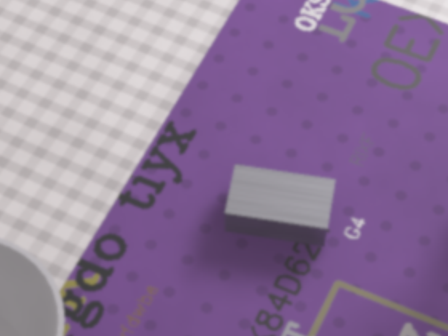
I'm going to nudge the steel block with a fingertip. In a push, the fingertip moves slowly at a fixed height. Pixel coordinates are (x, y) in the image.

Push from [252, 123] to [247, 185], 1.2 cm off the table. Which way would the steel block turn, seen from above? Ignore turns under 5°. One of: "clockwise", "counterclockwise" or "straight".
counterclockwise
